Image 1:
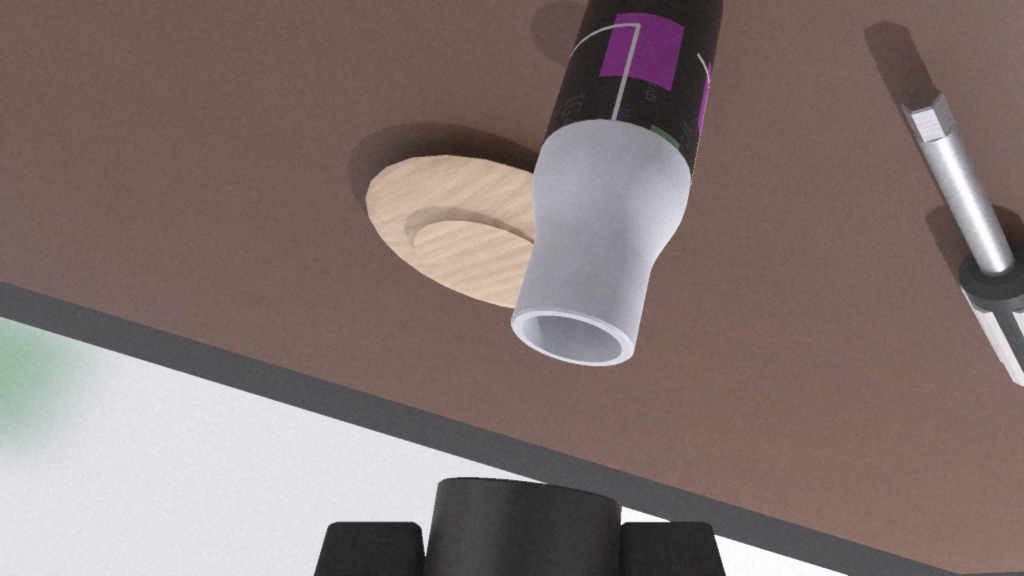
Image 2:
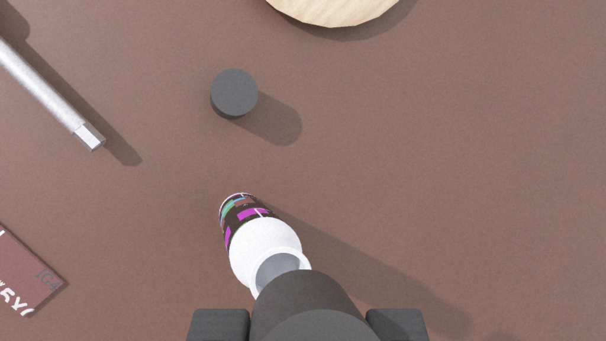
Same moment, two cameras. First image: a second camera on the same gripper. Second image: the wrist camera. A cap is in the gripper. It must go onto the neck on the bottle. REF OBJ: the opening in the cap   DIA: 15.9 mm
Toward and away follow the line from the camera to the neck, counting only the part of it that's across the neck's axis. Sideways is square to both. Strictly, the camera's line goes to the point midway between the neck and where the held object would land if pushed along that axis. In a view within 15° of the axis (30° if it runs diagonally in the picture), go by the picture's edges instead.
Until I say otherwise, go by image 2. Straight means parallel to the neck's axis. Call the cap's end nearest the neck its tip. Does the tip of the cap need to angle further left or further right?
Further left

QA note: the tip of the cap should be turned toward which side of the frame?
Left

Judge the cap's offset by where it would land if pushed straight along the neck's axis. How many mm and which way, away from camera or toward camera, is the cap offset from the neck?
1.7 mm away from the camera.

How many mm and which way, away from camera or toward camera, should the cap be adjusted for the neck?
1.7 mm toward the camera.

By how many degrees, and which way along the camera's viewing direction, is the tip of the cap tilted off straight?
6.9° away from the camera
